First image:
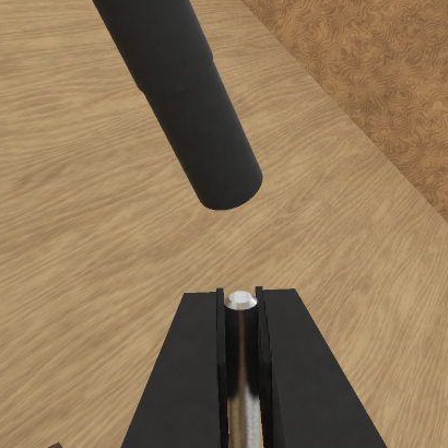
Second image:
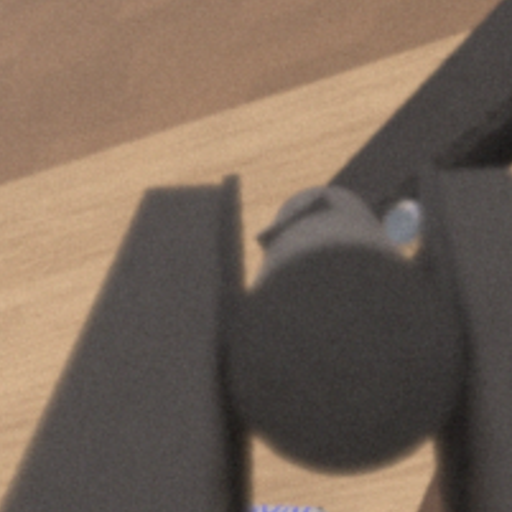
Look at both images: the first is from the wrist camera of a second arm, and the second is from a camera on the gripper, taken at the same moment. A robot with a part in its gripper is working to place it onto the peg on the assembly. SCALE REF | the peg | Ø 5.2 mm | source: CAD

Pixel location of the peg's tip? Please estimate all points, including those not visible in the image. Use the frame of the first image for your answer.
[240, 296]

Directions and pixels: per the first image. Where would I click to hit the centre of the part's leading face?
[230, 186]

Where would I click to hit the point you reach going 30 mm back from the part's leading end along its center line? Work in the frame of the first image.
[152, 22]

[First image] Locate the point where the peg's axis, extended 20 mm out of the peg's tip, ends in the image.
[237, 177]

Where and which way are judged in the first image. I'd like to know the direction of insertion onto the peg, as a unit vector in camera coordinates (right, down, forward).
[0.00, 0.90, 0.44]

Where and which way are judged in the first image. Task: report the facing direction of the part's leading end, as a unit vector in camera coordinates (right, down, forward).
[0.28, 0.65, 0.70]

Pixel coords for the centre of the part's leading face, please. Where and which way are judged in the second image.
[323, 239]

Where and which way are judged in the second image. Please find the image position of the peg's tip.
[402, 227]

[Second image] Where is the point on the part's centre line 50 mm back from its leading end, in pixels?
[334, 298]

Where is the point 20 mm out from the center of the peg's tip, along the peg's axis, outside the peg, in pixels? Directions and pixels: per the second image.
[316, 227]

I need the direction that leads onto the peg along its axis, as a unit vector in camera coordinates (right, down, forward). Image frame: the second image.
[0.38, 0.09, 0.92]

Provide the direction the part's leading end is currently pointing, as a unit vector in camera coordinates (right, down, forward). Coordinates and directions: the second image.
[-0.07, 0.02, 1.00]

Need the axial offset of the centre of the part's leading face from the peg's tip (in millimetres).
18.4 mm

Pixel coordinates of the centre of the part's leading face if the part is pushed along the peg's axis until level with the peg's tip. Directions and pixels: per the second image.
[402, 238]

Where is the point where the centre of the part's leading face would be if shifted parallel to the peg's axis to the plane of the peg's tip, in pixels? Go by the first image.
[234, 295]

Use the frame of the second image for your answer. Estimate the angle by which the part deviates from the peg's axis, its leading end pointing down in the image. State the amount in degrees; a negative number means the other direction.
-4.6

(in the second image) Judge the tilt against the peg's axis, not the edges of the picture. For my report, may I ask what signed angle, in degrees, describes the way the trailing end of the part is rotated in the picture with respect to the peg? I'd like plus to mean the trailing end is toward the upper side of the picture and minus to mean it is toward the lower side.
-4.6°

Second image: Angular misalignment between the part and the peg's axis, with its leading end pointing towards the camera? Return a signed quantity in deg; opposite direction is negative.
-26.0

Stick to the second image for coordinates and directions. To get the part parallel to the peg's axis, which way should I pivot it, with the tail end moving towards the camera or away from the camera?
away
